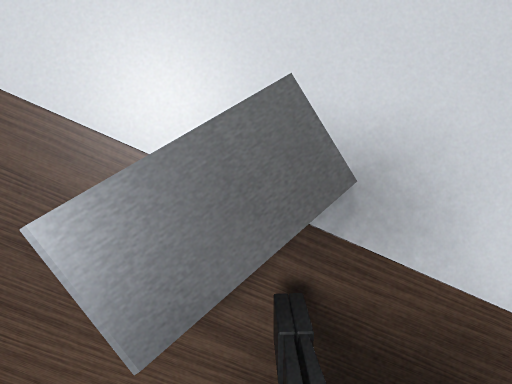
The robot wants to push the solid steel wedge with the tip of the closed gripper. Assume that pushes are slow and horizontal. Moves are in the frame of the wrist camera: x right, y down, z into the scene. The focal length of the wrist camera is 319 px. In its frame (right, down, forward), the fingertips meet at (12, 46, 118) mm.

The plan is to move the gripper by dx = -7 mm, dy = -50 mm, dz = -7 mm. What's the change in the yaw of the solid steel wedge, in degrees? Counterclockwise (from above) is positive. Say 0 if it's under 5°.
36
